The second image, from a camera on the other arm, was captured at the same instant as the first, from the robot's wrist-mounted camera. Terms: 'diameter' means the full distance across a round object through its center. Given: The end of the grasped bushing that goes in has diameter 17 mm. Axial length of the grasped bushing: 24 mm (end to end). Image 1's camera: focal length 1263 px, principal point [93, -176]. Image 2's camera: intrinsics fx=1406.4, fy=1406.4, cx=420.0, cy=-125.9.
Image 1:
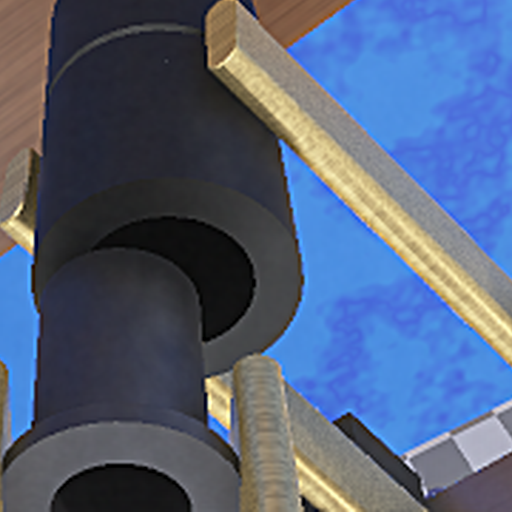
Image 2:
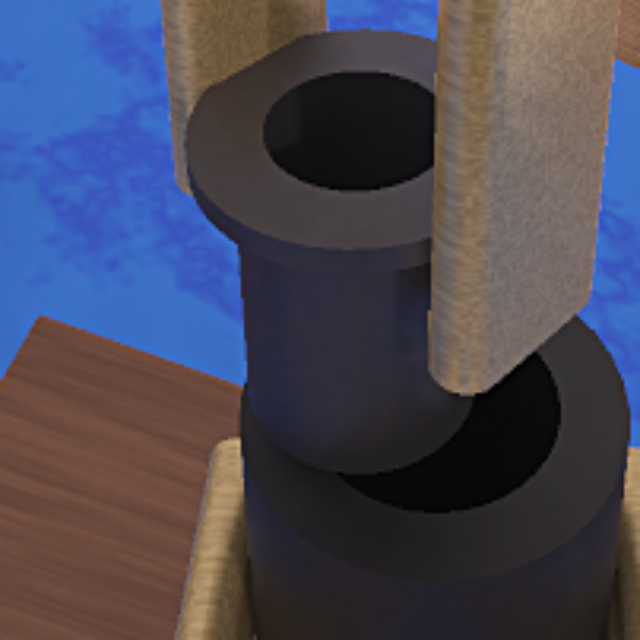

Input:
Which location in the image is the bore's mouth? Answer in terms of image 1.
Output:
[167, 285]
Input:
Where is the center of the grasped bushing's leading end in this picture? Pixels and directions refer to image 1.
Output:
[119, 309]
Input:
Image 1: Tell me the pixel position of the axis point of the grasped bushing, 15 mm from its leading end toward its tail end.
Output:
[120, 429]
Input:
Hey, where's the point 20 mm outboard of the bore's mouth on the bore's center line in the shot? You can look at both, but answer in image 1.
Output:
[175, 449]
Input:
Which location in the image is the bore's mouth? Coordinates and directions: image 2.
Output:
[434, 402]
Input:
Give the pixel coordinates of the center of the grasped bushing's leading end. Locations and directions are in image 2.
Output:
[362, 377]
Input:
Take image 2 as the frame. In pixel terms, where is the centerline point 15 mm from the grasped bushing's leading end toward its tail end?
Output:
[359, 225]
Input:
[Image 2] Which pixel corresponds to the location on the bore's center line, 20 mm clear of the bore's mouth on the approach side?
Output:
[438, 195]
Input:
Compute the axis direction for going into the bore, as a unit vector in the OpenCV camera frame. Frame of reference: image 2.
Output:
[-0.01, 0.88, 0.48]
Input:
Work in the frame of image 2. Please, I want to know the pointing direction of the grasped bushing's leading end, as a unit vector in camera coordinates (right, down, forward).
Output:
[-0.01, 0.88, 0.48]
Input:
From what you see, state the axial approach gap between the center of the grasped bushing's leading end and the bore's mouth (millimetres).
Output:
0.8
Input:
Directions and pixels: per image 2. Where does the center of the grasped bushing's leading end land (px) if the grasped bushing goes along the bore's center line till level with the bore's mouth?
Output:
[362, 385]
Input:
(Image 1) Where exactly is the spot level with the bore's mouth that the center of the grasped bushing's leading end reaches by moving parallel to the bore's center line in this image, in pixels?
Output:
[119, 303]
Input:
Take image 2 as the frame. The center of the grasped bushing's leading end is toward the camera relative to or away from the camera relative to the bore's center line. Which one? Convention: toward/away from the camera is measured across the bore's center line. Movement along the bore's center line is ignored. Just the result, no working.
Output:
away
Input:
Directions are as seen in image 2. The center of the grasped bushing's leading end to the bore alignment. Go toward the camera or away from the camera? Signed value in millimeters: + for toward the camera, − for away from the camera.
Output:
1.7
